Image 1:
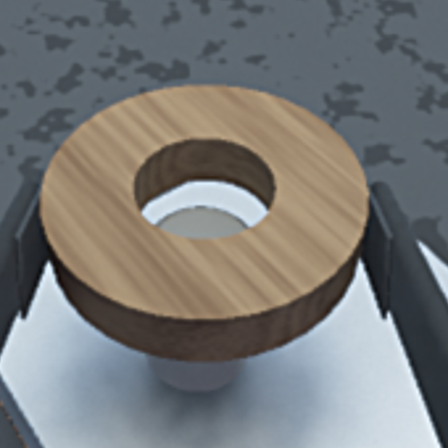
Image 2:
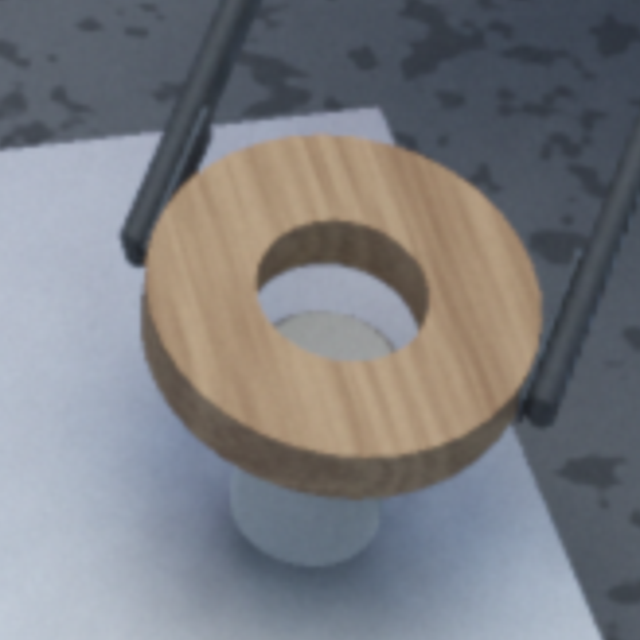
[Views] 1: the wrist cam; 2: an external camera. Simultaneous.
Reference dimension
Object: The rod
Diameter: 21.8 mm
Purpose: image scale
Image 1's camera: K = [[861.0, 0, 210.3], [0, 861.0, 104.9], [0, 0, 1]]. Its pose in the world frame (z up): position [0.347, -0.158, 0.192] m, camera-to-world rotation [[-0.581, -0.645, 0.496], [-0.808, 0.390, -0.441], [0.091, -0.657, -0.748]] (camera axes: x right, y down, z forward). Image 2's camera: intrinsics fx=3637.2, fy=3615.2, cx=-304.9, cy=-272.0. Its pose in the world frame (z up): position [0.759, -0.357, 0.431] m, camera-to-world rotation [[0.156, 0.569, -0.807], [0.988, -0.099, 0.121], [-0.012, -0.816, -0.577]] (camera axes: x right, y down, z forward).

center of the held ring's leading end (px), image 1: (204, 229)
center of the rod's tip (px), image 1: (202, 246)
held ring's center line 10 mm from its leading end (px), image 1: (204, 188)
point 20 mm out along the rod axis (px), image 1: (206, 173)
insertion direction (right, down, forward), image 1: [-0.04, 0.71, 0.70]
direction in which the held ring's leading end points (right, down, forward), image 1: [0.00, 0.77, 0.63]
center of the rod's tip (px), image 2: (330, 360)
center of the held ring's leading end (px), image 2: (333, 334)
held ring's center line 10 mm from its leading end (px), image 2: (341, 293)
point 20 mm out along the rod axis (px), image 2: (346, 266)
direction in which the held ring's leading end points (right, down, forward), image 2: [0.00, 0.70, 0.72]
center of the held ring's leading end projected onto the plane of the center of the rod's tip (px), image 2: (328, 358)
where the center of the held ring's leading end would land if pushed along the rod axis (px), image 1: (203, 247)
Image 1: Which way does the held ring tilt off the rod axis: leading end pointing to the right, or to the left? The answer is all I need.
right
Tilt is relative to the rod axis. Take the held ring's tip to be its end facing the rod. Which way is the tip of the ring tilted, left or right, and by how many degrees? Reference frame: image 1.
Right, 2 degrees
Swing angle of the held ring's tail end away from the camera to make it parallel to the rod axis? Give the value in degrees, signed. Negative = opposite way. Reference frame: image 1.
-5
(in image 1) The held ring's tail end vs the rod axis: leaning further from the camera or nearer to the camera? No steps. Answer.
further
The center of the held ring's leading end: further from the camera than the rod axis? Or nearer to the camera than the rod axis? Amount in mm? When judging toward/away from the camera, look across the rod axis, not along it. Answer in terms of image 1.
0 mm
